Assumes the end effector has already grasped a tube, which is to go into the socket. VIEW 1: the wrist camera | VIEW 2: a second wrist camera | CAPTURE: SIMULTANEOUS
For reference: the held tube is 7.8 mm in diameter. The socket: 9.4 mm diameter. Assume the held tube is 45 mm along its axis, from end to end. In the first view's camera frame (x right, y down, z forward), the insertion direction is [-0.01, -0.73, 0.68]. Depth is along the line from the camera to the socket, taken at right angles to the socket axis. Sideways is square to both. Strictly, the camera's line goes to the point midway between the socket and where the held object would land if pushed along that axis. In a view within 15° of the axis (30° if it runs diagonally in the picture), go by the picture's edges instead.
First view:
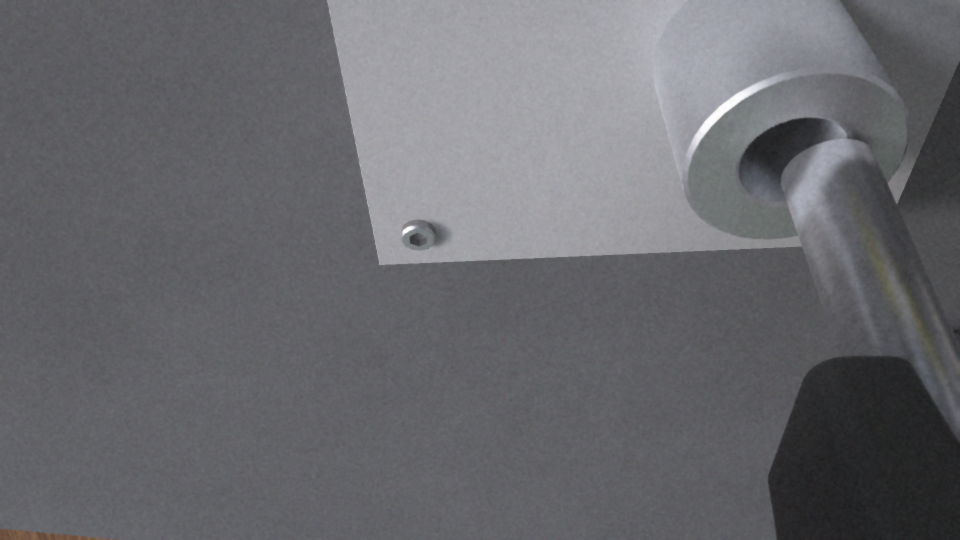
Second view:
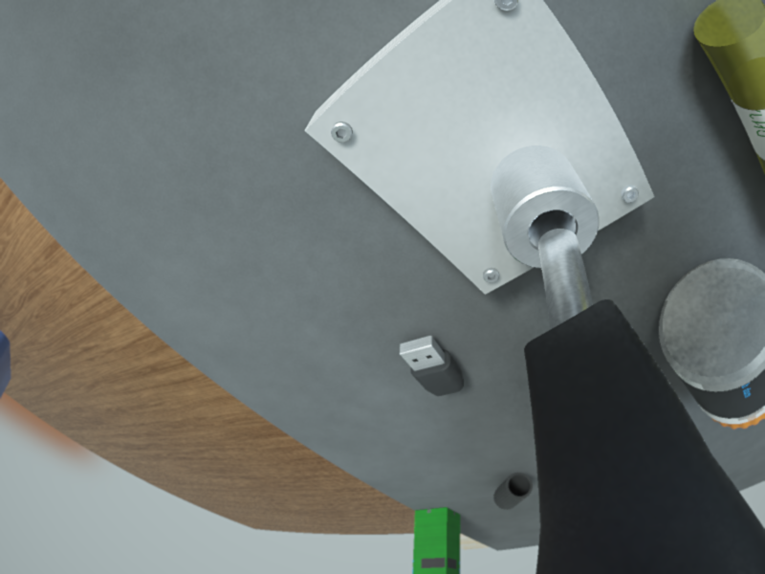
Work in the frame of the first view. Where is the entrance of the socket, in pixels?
x=794, y=164

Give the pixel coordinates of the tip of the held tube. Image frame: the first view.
x=827, y=171

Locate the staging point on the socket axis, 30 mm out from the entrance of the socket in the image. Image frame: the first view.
x=929, y=476

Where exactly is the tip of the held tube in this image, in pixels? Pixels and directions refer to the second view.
x=557, y=243

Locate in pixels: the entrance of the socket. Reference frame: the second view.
x=552, y=231

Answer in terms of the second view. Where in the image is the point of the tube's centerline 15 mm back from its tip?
x=570, y=307

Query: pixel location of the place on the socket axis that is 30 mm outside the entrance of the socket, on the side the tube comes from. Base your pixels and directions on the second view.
x=599, y=368

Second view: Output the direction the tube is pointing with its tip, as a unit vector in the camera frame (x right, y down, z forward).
[0.14, -0.77, 0.63]

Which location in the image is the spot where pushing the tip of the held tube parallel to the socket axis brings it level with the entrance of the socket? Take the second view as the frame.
x=557, y=241

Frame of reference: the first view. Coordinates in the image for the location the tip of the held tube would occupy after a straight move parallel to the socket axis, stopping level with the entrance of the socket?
x=825, y=166

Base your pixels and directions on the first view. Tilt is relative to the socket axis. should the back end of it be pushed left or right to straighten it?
right

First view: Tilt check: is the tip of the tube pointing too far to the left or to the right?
right

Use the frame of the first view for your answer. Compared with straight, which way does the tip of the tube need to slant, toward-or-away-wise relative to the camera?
Away from the camera

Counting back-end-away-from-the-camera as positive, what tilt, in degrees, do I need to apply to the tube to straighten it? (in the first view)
-6 degrees
